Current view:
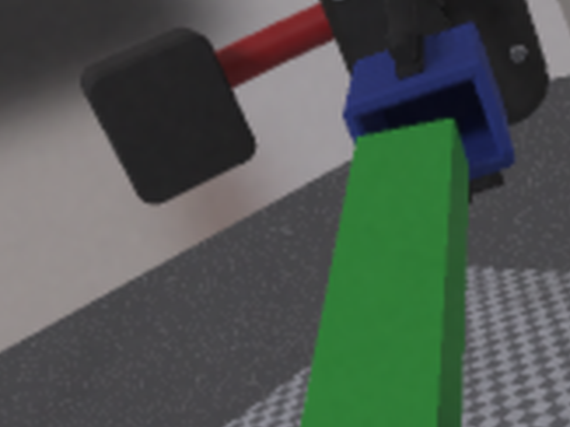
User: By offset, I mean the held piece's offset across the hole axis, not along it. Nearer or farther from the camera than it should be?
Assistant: nearer

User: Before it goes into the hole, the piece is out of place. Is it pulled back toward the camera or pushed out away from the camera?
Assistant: Pulled back

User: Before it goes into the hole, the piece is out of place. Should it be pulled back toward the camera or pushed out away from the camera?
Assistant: Pushed out

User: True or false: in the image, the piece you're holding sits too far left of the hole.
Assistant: True

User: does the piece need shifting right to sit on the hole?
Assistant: yes

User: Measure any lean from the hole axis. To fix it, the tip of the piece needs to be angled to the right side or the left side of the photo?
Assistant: It needs to be angled to the left side.

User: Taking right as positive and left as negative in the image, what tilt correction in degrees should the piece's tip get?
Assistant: -3°

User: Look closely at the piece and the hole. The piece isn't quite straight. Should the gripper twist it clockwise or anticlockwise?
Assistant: anticlockwise

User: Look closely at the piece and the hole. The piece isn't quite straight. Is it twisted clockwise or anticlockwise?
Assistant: clockwise

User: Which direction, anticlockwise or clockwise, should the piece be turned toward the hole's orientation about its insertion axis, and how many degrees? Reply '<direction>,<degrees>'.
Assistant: anticlockwise,4

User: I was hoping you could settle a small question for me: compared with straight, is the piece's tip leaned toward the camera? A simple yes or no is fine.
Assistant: Yes

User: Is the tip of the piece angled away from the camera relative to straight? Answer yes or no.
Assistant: no

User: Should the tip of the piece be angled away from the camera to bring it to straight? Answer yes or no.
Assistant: yes
